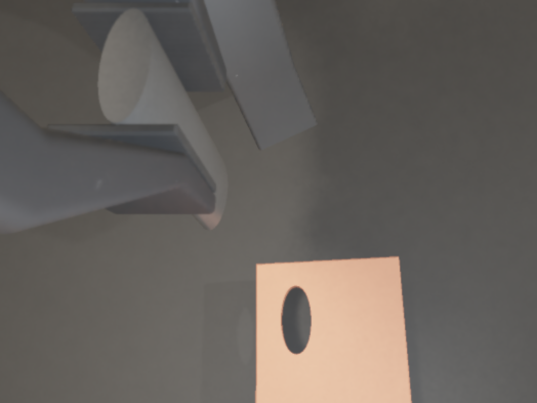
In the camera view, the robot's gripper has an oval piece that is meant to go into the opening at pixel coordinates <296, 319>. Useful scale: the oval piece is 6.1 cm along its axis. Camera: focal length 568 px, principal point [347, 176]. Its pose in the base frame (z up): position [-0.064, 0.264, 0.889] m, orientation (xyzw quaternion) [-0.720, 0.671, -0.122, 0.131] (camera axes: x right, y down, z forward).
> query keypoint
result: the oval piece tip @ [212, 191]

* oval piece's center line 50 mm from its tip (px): [148, 97]
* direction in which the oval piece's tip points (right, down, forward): [0.00, 0.35, 0.94]
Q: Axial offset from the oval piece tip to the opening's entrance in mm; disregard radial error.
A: Unclear when looking along the axis: probably 53 to 74 mm. A look from the side would settle it.
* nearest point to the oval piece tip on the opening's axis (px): [273, 287]
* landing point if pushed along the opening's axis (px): [252, 250]
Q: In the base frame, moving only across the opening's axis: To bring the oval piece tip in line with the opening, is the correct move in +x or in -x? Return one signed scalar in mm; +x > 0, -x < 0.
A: -23.3
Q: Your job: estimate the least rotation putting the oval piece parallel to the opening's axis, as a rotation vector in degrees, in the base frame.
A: [0, 0, 0]
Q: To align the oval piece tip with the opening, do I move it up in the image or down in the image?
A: down
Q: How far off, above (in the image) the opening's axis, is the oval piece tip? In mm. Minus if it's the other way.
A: 24.5
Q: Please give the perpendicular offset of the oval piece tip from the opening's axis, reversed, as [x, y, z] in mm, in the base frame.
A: [-23.3, -18.4, 0.0]
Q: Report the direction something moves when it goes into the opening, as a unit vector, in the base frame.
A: [0.00, 0.00, -1.00]
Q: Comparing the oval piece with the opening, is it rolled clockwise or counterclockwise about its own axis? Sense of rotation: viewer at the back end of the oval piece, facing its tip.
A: clockwise
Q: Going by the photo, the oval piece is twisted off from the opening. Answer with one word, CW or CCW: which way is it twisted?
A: CW
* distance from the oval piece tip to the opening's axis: 29.7 mm
